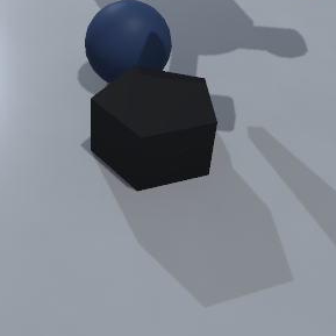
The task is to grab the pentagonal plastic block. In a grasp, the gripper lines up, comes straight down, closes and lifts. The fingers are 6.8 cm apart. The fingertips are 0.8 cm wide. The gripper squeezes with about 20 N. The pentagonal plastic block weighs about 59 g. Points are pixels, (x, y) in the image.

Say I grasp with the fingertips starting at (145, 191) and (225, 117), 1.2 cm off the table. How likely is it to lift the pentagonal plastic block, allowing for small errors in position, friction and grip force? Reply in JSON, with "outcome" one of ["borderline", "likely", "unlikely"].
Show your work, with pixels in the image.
Way in: clear.
The fingers overlap it by 1.8 cm from their tips.
They meet a corner or a slope.
That's too steep for friction to hold.
Answer: {"outcome": "unlikely"}
